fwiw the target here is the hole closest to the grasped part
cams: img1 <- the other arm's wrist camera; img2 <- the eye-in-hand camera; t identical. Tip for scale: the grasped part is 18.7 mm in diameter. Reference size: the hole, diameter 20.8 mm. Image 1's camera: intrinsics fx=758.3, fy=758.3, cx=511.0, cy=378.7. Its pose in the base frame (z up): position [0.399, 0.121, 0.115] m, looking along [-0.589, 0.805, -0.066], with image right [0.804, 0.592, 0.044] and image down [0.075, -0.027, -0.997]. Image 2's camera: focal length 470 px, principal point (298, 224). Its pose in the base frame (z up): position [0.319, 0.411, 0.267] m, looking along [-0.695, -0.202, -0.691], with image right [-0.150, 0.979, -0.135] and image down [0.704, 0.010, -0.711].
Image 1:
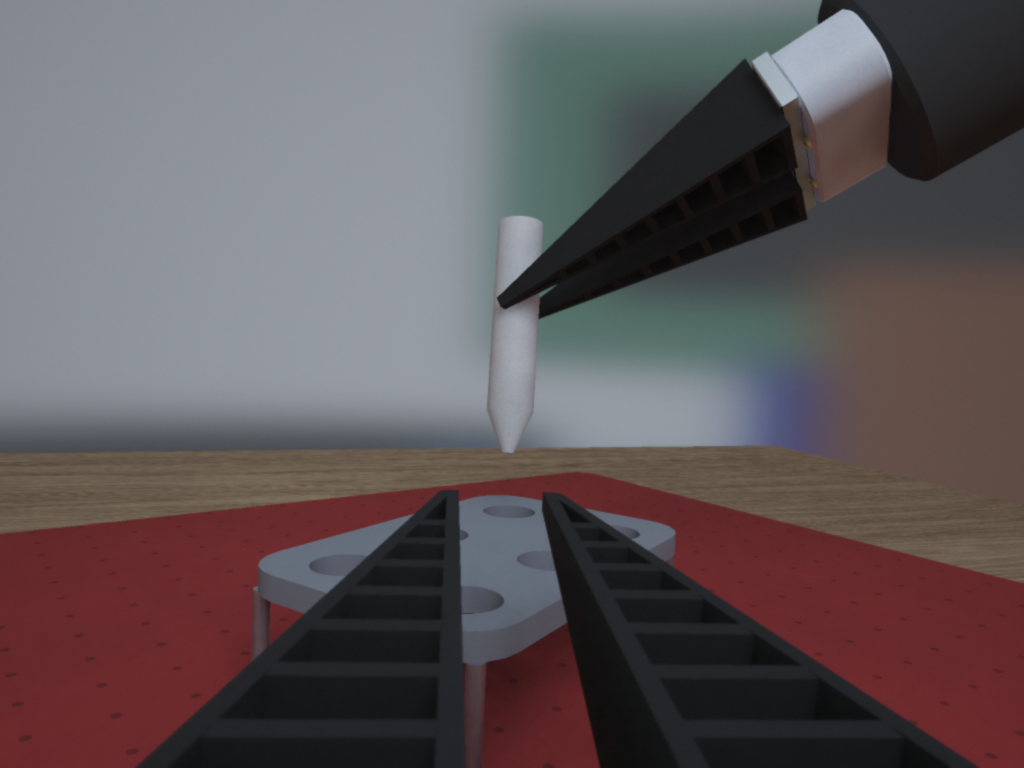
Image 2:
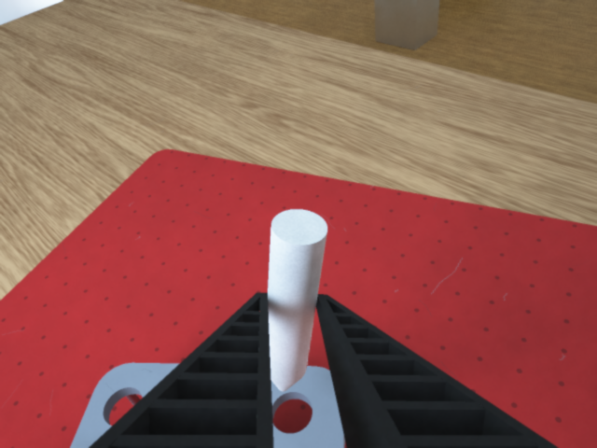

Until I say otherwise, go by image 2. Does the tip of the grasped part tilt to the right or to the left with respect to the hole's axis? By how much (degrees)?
left, 13°
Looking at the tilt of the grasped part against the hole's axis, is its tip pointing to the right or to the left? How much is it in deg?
left, 13°
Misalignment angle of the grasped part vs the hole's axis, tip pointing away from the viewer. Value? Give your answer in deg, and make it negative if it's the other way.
-1
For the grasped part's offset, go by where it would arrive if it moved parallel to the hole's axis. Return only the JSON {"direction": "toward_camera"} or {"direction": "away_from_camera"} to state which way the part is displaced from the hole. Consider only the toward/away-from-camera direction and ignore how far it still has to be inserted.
{"direction": "away_from_camera"}
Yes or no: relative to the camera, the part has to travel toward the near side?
Yes
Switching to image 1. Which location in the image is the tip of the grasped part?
(507, 453)
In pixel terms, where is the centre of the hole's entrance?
(509, 511)
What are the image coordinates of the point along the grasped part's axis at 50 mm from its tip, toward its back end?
(514, 330)
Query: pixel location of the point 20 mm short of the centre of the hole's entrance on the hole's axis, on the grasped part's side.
(511, 461)
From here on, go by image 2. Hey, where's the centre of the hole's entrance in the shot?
(291, 412)
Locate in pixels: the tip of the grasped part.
(283, 386)
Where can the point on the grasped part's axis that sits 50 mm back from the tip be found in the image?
(290, 315)
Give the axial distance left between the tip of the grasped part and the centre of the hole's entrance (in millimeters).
23.4 mm
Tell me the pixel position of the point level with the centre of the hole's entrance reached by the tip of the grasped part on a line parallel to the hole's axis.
(290, 409)
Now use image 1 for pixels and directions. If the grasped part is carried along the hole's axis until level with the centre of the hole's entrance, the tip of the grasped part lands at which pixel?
(505, 511)
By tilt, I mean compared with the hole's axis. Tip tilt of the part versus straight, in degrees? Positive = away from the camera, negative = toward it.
-13°
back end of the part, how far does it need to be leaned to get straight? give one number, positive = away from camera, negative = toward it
-13°
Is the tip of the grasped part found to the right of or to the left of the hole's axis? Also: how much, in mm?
left, 1.6 mm
